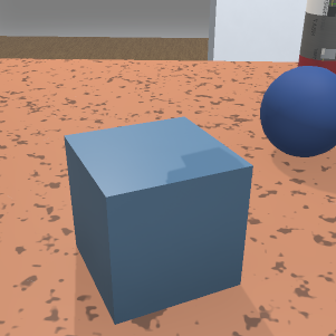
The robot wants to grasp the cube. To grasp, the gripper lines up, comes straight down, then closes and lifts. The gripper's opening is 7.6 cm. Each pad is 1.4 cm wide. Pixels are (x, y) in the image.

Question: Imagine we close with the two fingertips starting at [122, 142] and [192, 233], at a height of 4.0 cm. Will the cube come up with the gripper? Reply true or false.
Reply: true
